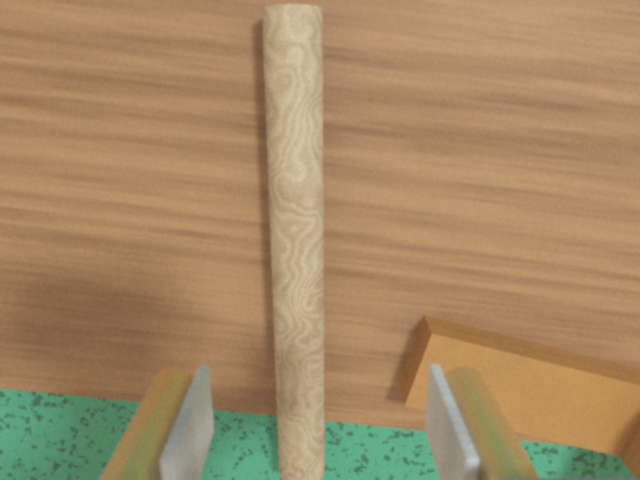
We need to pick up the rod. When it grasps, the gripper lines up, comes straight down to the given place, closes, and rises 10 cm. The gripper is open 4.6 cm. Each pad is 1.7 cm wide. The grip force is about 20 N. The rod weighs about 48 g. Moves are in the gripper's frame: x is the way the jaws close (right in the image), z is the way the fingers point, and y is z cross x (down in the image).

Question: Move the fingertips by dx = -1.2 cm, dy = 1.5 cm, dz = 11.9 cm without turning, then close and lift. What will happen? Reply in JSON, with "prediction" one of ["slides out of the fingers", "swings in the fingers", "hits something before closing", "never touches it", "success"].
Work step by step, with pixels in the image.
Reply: Open fingertips: (240, 266) and (343, 266)
Their height above the table: 0.2 cm
Way in: clear.
The fingers overlap it by 2.0 cm from their tips.
Width at the pads: 2.1 cm
Once gripped, the pads press on it head-on.
Weight: about 48 g
Center of mass: (297, 272), 0.0 cm horizontally from the middle of where it's gripped
The pads can hold that.
Answer: {"prediction": "success"}

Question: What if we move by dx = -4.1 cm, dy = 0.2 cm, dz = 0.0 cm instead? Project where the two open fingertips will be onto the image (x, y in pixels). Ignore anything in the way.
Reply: (22, 406) and (236, 405)

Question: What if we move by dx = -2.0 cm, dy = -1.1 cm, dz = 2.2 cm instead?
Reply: (147, 307) and (332, 307)

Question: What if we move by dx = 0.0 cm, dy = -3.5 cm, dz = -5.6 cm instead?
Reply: (59, 442) and (578, 440)

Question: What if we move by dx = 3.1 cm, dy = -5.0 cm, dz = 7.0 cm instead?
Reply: (342, 129) and (487, 129)
